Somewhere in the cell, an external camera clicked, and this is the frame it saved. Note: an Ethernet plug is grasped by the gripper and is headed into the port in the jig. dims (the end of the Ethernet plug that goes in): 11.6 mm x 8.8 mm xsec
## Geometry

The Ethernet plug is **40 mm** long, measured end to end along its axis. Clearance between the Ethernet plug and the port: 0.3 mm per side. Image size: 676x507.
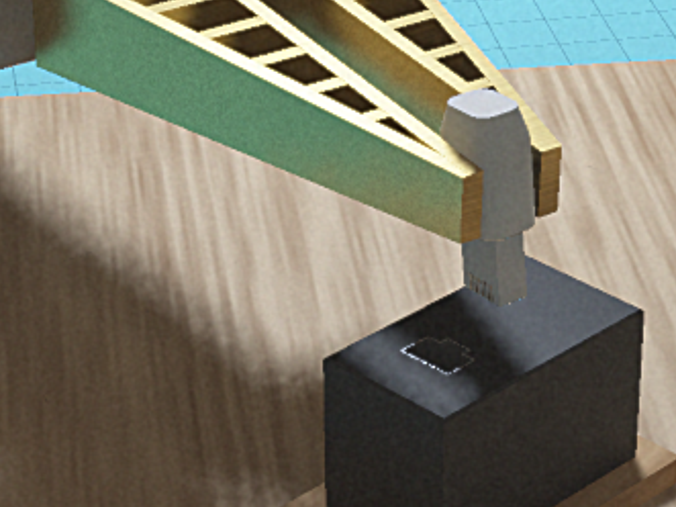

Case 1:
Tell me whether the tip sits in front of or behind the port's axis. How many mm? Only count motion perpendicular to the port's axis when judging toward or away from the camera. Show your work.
Tip at (495, 292), port at (437, 355)
Gap along the axis ≈ 13.7 mm
Pushed straight in, it lands at (494, 352)
Its miss has a component of 3.7 px away from the viewer
Scale that way ≈ 2.65 px/mm
Offset = 3.7 / 2.65 = 1.4 mm
Answer: 1.4 mm behind

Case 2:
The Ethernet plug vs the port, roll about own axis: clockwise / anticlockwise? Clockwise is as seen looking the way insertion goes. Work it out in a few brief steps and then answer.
Across its tip, its midline runs from (477, 299) to (513, 285)
Matched to the port, that would run from (480, 300) to (510, 283)
So it's rolled about 10° clockwise
Answer: Clockwise

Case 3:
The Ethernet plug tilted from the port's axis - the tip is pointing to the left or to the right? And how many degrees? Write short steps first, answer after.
Tip at (495, 292)
30 mm back along its center line: (486, 150)
If it were straight, that would be at (498, 154)
The difference has a component of 12.6 px to the left
At about 5.31 px/mm, that's 12.6 / 5.31 = 2.4 mm
Its tail end leans asin(2.4 / 30) = 5° that way, so its tip points to the right
Answer: 5° right

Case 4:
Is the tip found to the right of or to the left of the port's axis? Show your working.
Tip at (495, 292), port at (437, 355)
Gap along the axis ≈ 13.7 mm
Pushed straight in, it lands at (494, 352)
Its miss has a component of 56.2 px to the right
Scale that way ≈ 5.08 px/mm
Offset = 56.2 / 5.08 = 11.1 mm
Answer: Right

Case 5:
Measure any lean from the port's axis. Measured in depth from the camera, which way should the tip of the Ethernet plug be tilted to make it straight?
Away from the camera

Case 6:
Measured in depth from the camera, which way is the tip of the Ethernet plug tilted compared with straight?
Toward the camera

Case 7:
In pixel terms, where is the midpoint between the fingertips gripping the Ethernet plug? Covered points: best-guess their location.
(511, 194)

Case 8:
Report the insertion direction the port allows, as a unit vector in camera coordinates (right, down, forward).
[-0.02, 0.85, 0.53]
